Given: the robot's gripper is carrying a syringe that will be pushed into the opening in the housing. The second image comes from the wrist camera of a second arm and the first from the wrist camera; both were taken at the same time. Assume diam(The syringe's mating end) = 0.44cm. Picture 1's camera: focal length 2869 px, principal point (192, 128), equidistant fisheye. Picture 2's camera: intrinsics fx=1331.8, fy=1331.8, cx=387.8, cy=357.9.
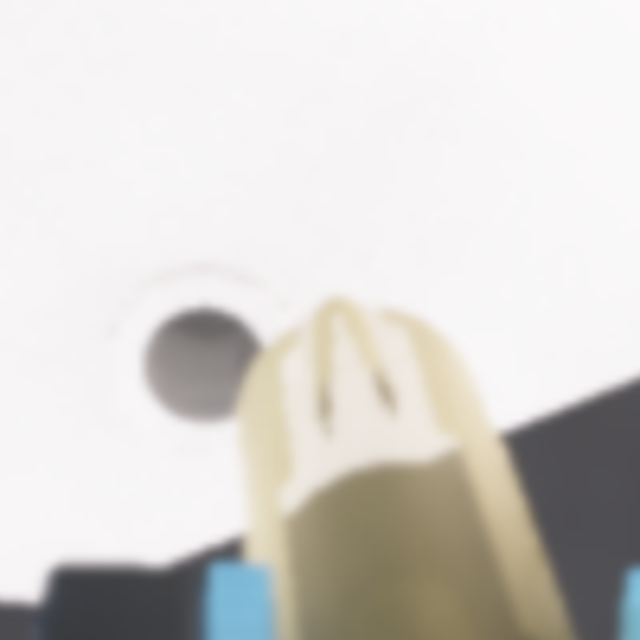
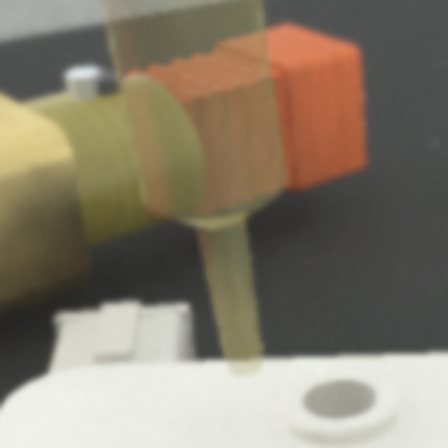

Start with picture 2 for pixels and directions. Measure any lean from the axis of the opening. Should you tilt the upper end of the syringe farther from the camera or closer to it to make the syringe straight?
farther

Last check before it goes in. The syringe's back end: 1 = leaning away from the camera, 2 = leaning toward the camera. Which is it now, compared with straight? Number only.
2

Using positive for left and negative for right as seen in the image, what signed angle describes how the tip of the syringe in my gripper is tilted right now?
-3°

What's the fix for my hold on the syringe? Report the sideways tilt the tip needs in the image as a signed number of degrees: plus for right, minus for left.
-3°

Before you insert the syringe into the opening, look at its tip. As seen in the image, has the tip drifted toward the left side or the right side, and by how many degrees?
The right side, 3 degrees

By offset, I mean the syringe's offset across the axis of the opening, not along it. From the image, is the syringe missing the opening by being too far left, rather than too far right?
Yes
